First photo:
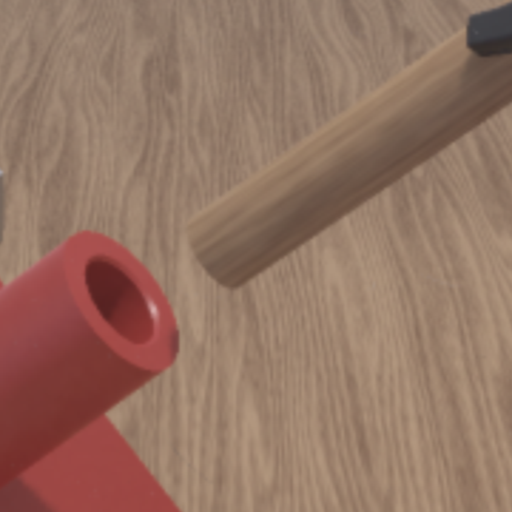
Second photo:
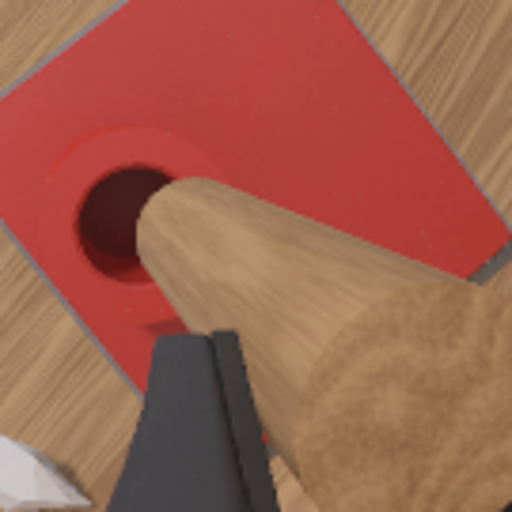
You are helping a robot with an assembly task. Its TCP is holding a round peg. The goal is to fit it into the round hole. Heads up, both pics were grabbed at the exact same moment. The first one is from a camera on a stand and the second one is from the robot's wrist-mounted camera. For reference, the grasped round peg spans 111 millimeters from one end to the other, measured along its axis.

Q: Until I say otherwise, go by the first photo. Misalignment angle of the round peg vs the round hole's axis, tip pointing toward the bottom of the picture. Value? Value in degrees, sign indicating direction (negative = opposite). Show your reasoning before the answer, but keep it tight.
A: Tip at (214, 252)
50 mm back along its center line: (377, 141)
If it were straight, that would be at (372, 136)
The difference has a component of 6.3 px toward the bottom of the picture
At about 4.29 px/mm, that's 6.3 / 4.29 = 1.5 mm
Its rear end leans asin(1.5 / 50) = 2° that way, so its tip points toward the top of the picture
So: -2
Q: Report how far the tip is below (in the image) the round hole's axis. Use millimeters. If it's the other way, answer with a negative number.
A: 3.9
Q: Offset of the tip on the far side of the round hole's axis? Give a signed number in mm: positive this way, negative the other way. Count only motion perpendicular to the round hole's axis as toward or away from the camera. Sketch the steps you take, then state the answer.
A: Tip at (214, 252), round hole at (122, 299)
Gap along the axis ≈ 23.5 mm
Pushed straight in, it lands at (143, 304)
Its miss has a component of 14.2 px further from the camera
Scale that way ≈ 2.0 px/mm
Offset = 14.2 / 2.0 = 7.1 mm
So: 7.1
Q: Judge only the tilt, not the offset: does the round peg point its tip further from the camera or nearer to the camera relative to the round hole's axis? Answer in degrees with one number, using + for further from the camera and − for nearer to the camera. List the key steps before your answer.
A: Tip at (214, 252)
50 mm back along its center line: (377, 141)
If it were straight, that would be at (372, 136)
The difference has a component of 1.4 px further from the camera
At about 1.55 px/mm, that's 1.4 / 1.55 = 0.9 mm
Its rear end leans asin(0.9 / 50) = 1° that way, so its tip points nearer to the camera
So: -1
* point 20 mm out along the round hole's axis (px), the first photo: (183, 254)
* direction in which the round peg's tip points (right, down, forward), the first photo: [-0.79, 0.55, 0.27]
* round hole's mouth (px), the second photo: (138, 227)
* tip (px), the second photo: (194, 235)
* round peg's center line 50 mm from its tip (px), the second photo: (255, 283)
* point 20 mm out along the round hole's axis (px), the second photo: (146, 238)
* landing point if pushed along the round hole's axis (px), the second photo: (179, 222)
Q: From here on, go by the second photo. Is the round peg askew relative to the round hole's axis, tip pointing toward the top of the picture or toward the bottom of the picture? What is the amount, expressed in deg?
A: up, 1 degree
